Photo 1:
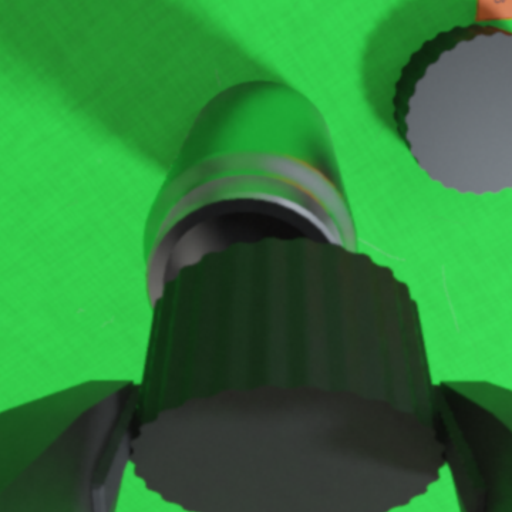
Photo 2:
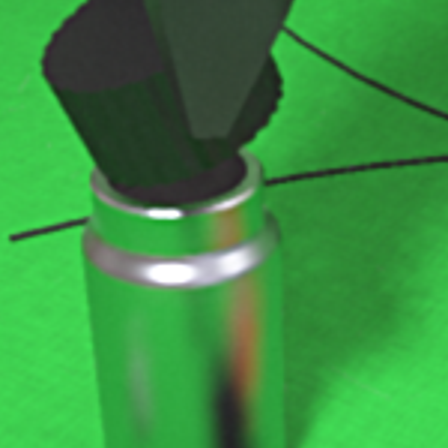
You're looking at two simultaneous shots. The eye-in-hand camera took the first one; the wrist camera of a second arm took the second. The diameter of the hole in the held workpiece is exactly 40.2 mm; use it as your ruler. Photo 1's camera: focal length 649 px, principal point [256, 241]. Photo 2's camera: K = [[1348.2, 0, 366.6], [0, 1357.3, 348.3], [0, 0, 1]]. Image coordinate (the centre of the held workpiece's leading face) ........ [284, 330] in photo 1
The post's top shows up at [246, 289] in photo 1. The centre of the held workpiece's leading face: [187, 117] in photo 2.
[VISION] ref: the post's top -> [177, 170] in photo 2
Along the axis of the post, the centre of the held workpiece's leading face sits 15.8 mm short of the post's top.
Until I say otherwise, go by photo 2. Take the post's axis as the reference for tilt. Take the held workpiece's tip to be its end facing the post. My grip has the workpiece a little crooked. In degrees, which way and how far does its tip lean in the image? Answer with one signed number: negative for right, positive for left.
-20.8°
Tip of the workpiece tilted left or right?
Right
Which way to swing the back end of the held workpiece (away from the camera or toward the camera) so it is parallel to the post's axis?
away
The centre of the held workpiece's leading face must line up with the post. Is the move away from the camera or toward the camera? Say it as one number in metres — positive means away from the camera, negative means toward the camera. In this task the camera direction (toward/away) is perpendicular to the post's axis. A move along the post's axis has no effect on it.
0.007
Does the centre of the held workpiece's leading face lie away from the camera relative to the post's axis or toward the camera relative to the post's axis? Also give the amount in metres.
toward, 0.007 m
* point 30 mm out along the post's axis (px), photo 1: [236, 385]
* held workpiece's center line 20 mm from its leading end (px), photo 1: [285, 441]
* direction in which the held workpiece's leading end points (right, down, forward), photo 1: [0.02, -0.72, 0.70]
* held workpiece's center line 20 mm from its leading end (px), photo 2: [148, 40]
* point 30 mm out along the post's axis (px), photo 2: [168, 42]
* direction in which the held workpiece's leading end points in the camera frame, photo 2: [0.32, 0.67, 0.67]
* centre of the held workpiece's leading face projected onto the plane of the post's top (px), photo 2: [192, 183]
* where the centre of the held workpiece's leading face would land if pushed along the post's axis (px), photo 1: [284, 285]
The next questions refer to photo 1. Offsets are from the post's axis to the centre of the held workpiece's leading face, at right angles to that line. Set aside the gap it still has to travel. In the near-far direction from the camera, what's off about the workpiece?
It's too near the camera.
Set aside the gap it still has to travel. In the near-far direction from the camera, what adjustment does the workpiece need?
Move it farther from the camera.
